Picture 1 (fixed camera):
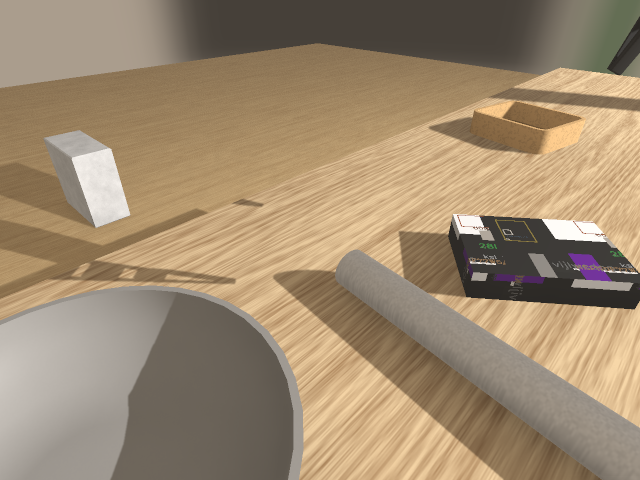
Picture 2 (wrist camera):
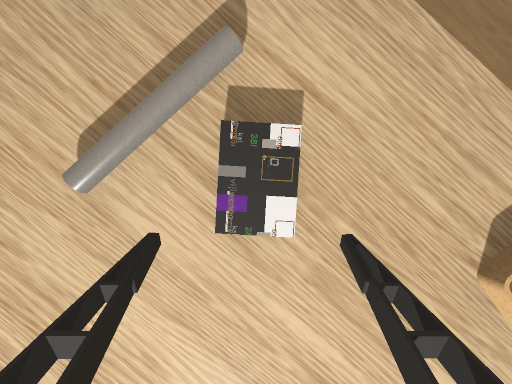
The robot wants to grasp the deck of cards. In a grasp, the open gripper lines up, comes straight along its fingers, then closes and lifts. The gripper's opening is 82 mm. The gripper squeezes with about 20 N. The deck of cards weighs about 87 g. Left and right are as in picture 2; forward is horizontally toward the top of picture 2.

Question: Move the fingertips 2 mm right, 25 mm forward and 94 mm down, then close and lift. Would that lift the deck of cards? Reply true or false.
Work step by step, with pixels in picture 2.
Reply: Open fingertips: (203, 182) and (304, 183)
Their height above the table: 16 mm
Way in: clear.
The fingers overlap it by 4 mm from their tips.
Width at the pads: 64 mm
Once gripped, the pads press on it head-on.
Weight: about 87 g
Center of mass: (257, 179)
The pads can hold that.
Answer: true
